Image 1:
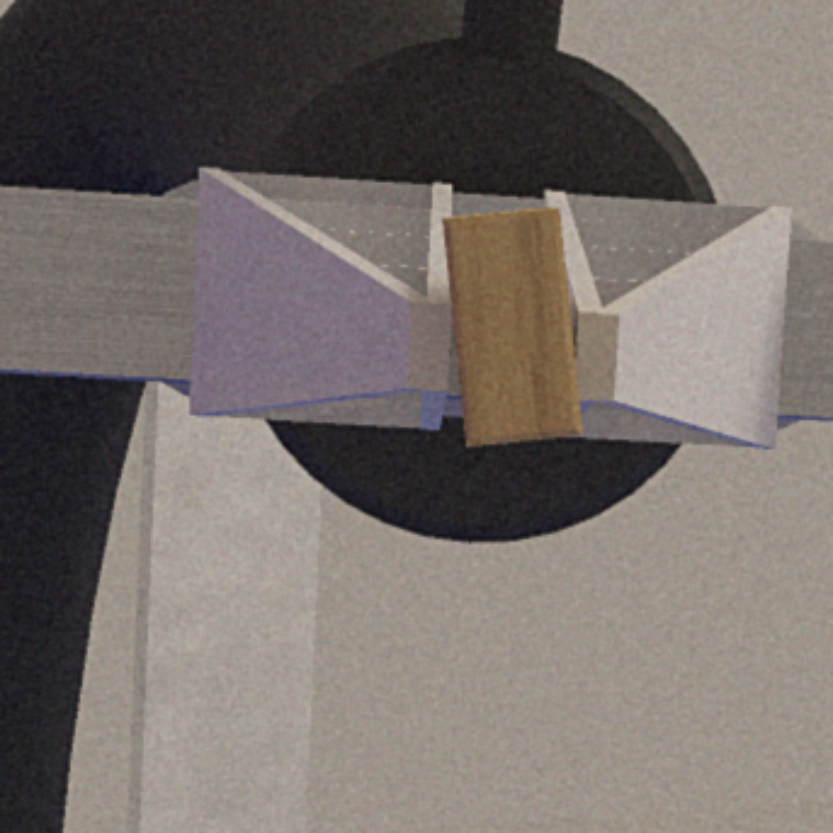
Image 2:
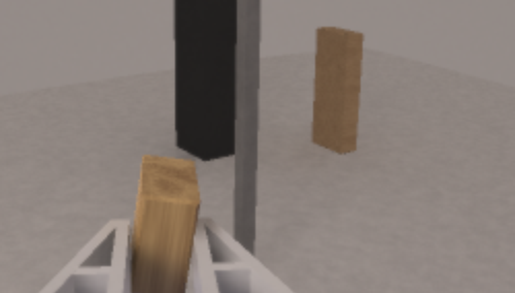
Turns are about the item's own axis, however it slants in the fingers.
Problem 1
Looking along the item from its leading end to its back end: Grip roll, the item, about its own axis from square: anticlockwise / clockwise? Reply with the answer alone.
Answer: Anticlockwise
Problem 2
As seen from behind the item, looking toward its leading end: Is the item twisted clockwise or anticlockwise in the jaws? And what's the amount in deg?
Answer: 9° clockwise
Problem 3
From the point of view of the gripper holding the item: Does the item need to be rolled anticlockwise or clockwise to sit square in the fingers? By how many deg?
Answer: 9° anticlockwise
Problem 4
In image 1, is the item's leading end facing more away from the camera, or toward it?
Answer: Toward
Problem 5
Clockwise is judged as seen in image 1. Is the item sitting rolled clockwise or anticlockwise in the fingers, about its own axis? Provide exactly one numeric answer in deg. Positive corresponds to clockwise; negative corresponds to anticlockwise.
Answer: -9
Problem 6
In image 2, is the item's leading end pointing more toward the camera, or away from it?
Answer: Away
